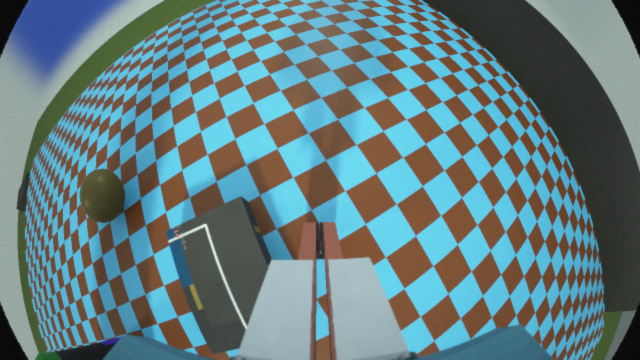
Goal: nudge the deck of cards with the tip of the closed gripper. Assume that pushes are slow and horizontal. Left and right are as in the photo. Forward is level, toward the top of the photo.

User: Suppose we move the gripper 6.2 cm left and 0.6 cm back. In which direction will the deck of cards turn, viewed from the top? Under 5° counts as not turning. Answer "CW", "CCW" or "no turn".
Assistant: CCW
